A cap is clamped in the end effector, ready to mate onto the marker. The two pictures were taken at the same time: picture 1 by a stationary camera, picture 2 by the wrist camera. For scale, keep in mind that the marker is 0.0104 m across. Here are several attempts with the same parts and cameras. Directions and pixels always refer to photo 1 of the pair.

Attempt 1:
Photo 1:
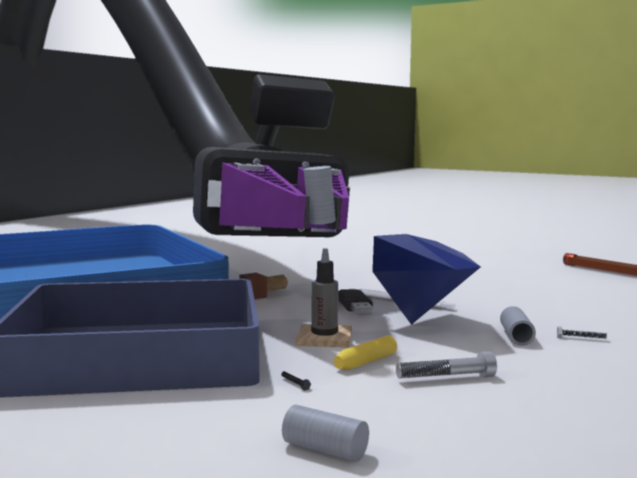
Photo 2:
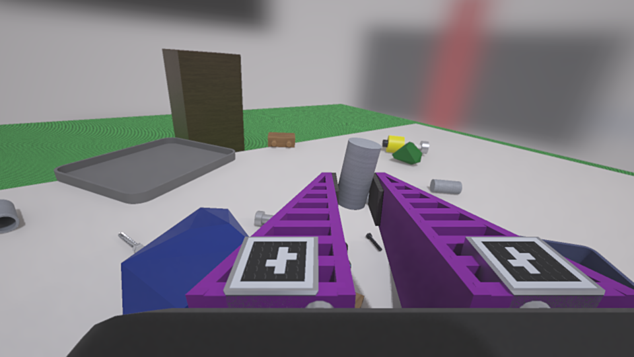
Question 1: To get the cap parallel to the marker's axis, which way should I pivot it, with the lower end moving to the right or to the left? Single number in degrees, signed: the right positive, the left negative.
-5.8

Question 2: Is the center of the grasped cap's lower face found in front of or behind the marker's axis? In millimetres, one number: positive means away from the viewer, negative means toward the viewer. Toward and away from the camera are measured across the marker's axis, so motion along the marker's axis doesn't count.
-4.2

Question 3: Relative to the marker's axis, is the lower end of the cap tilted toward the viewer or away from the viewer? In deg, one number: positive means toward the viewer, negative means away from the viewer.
-1.7
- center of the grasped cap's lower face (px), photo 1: [322, 222]
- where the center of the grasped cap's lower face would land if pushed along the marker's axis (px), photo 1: [322, 249]
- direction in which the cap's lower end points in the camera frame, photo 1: [0.09, 0.98, 0.20]

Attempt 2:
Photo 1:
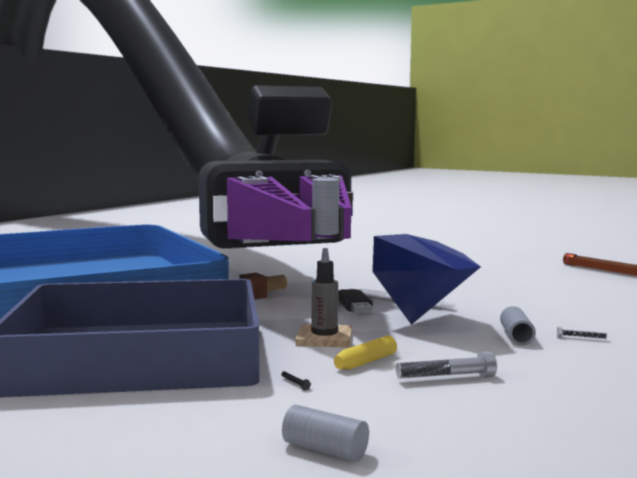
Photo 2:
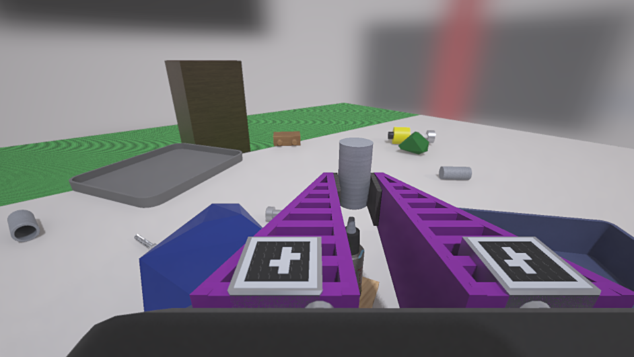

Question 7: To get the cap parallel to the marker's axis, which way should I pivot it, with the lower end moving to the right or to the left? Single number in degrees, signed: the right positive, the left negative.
0.0

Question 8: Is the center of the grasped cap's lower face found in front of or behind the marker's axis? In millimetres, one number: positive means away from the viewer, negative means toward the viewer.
0.0

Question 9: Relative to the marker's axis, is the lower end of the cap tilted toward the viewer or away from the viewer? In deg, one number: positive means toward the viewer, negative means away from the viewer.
0.0
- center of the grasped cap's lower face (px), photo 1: [325, 232]
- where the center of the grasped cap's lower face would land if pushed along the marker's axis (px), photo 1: [325, 248]
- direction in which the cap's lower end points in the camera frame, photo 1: [-0.01, 0.99, 0.17]

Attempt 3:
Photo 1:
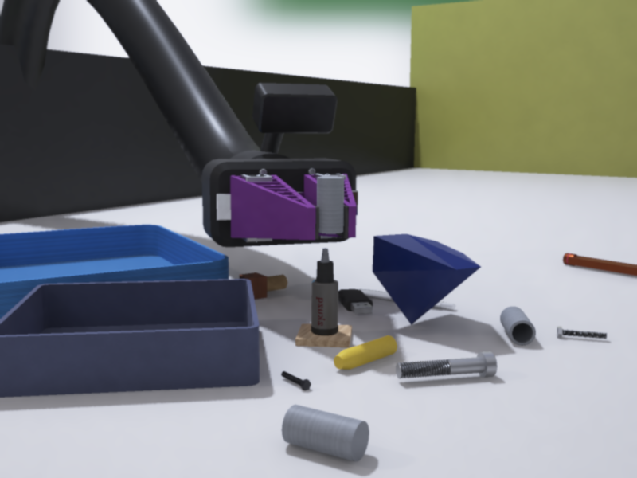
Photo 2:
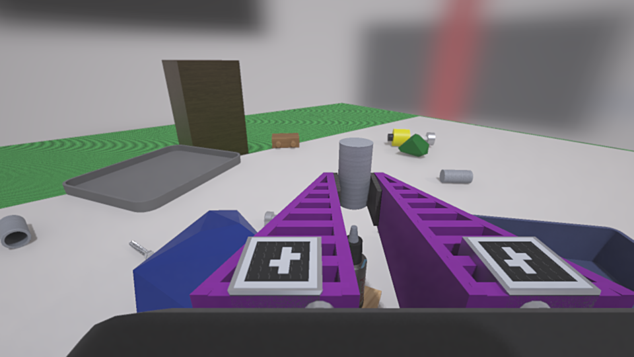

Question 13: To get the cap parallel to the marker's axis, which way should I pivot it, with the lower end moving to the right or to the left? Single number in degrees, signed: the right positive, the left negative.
0.2

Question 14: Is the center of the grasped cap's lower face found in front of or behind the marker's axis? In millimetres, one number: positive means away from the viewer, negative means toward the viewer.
-5.0

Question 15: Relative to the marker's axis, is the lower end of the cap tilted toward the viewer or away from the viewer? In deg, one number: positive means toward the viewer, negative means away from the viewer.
0.1
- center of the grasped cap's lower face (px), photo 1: [329, 231]
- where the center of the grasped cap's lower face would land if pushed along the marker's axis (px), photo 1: [329, 250]
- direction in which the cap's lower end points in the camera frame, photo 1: [-0.01, 0.99, 0.17]

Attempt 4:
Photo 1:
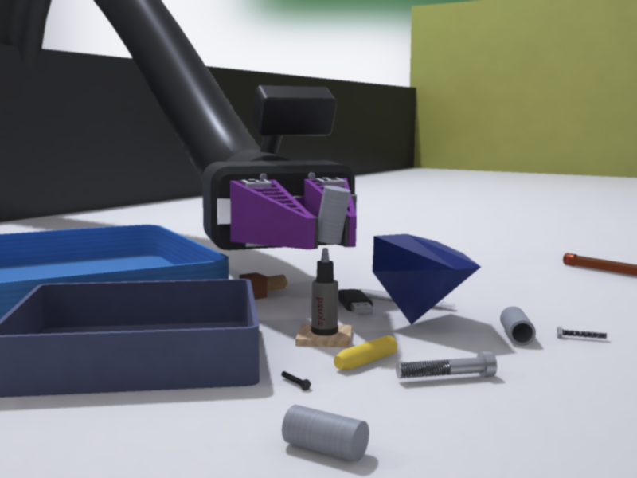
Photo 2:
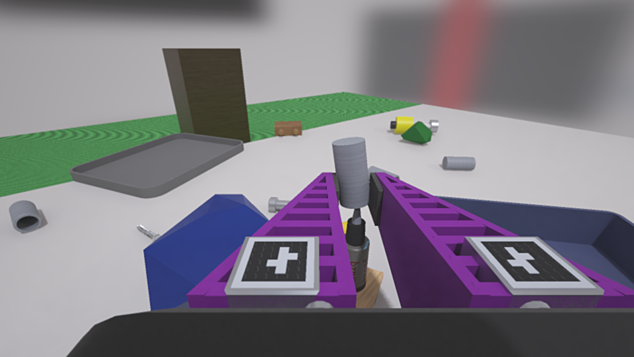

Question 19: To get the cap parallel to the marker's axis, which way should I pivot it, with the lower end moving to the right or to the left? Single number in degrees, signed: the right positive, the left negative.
10.0

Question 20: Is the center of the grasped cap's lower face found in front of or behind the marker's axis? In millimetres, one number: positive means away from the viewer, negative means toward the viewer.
1.1

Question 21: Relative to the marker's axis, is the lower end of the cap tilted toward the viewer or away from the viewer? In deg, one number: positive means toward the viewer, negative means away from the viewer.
-3.0
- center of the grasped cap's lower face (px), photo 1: [327, 240]
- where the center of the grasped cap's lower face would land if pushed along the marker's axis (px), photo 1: [327, 248]
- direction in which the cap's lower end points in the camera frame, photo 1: [-0.18, 0.96, 0.22]

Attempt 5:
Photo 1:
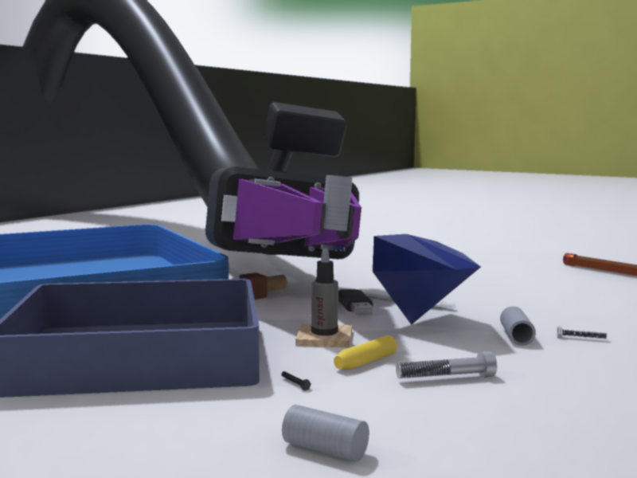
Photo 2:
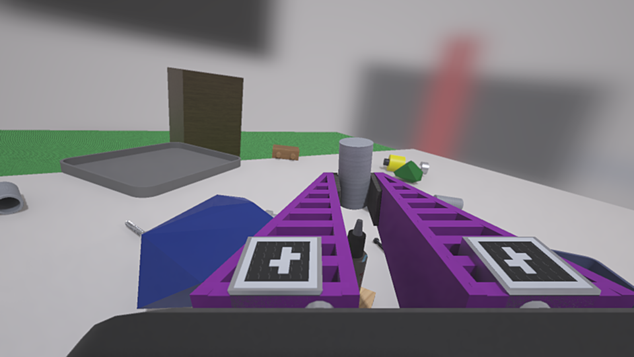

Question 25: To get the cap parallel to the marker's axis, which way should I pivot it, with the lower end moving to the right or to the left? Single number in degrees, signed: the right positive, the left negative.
5.4

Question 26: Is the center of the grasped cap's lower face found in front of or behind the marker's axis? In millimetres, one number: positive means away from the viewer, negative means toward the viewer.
4.1

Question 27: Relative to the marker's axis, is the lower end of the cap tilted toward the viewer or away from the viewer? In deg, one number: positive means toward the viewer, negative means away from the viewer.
7.7
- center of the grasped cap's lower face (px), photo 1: [333, 229]
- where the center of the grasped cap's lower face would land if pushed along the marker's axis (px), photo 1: [333, 247]
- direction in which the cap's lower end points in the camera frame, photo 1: [-0.10, 0.99, 0.04]
